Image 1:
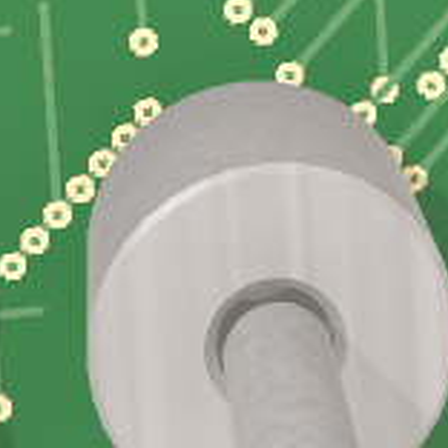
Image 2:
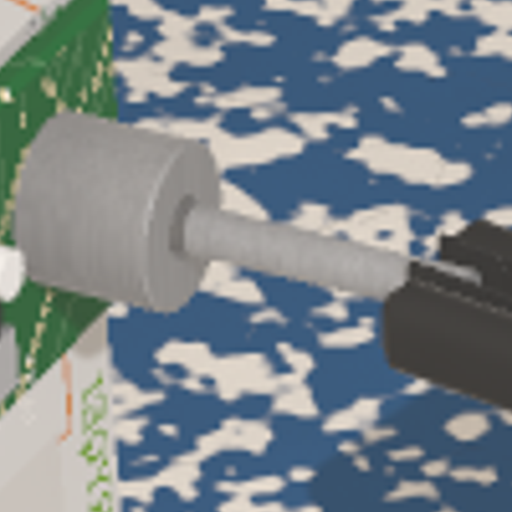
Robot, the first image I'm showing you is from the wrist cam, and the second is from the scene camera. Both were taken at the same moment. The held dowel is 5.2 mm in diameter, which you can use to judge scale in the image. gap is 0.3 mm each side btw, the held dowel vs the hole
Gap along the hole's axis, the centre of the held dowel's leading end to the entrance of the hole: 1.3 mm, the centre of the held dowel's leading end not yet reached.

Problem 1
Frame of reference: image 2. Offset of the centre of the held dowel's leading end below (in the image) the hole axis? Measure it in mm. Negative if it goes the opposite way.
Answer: -0.1
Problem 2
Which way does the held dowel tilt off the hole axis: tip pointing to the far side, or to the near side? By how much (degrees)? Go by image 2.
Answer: 0°
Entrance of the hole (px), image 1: (276, 347)
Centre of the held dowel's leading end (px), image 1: (277, 355)
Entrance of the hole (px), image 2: (184, 228)
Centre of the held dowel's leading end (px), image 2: (194, 229)
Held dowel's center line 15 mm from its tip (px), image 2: (323, 260)
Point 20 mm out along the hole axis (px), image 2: (355, 269)
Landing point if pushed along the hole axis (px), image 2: (183, 227)
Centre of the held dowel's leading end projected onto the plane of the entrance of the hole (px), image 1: (275, 345)
